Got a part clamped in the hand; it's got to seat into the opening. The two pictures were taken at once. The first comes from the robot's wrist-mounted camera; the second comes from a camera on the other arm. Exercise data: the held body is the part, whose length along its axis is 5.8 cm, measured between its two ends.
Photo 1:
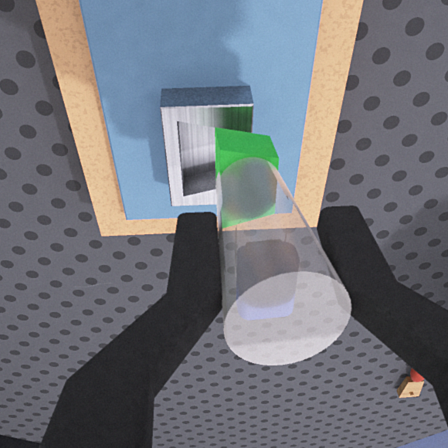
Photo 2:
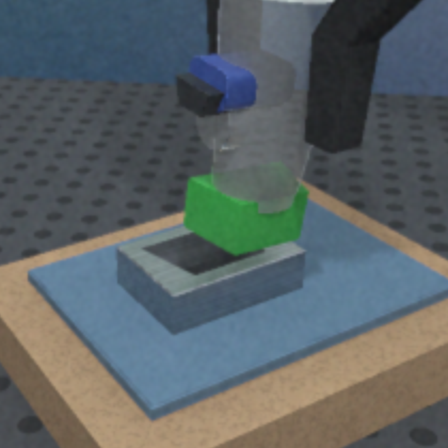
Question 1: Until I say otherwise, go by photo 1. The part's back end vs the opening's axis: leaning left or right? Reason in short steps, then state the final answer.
Tip at (241, 163)
50 mm back along its center line: (278, 292)
If it were straight, that would be at (261, 306)
The difference has a component of 17.5 px right
At about 4.7 px/mm, that's 17.5 / 4.7 = 3.7 mm
Its back end leans asin(3.7 / 50) = 4° that way, so its tip points left
Final answer: Right
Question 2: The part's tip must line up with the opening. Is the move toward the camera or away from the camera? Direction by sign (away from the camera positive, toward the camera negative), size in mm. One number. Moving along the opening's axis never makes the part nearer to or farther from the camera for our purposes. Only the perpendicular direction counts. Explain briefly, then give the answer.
Photo 1: tip at (241, 163), opening at (208, 160)
Photo 2: tip at (247, 232), opening at (210, 247)
Let g be the gap along the axis, d the offset away from photo 1's camera, and s the offset to the right in photo 1
s ≈ 9.8 mm
In photo 1 it looks 1.5 mm out along the axis: 0.61 g + 0.79 d - 0.04 s = 1.5
In photo 2 it looks 3.7 mm out along the axis: 0.87 g - 0.32 d - 0.39 s = 3.7
Solving: g = 7.4 mm, d = -3.3 mm
Final answer: 3.3
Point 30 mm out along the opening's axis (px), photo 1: (212, 229)
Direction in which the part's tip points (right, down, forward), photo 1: [-0.11, -0.63, 0.77]
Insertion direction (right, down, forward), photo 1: [-0.05, -0.70, 0.71]
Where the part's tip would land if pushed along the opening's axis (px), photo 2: (246, 259)
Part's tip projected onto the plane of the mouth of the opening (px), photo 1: (239, 148)
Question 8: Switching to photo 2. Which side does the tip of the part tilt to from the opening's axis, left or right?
Left
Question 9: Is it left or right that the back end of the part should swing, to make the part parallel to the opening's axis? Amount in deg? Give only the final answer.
Left, 6°
